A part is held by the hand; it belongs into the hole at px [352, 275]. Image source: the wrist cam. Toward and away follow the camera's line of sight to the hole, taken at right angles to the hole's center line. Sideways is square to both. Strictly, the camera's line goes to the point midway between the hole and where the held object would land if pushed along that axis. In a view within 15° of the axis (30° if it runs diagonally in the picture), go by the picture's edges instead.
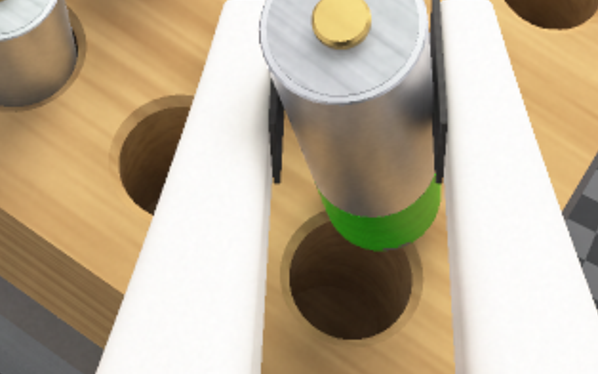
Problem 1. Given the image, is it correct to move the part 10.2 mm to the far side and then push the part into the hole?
No. That move goes the wrong way. Swing the part's tail end 10° right and 7° to the far side, pivoting on its tip. Move the part 10.2 mm to the near side. Then slide it straight in.
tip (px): (382, 194)
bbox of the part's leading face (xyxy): [324, 138, 441, 251]
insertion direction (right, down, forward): [-0.11, 0.43, 0.90]
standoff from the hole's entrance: 2.3 mm
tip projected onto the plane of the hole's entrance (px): (380, 200)
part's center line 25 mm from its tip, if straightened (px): (414, 114)
